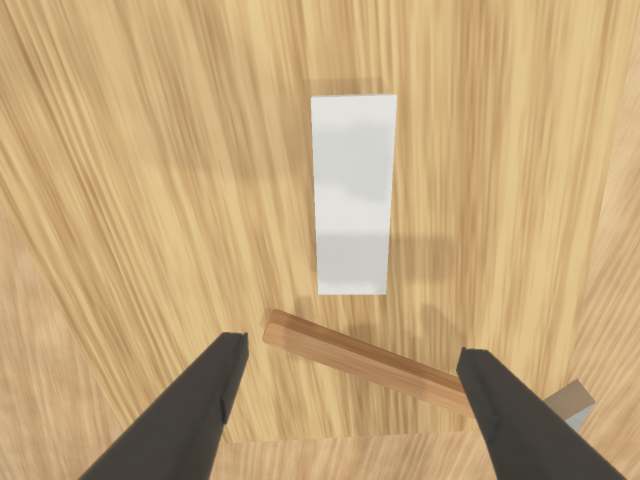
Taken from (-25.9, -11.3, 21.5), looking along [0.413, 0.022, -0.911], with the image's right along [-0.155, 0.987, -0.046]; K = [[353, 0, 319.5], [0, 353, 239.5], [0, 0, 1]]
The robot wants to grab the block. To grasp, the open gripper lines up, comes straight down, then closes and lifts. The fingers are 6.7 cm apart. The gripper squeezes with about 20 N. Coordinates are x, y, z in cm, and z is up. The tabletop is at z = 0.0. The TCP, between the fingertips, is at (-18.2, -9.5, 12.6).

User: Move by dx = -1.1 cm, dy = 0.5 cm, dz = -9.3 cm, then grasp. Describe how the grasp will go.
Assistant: The fingers miss it, and close on air.

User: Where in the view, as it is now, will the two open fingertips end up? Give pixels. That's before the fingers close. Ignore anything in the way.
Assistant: (298, 214) and (420, 221)

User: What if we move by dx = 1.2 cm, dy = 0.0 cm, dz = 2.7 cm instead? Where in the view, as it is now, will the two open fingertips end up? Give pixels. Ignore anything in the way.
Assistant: (222, 447) and (476, 466)

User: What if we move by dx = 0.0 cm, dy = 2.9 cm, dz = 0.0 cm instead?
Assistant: (337, 357) and (547, 372)

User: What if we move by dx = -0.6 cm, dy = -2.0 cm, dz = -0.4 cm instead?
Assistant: (192, 312) and (400, 326)

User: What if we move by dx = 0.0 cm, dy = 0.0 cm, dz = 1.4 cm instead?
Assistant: (237, 376) and (473, 392)
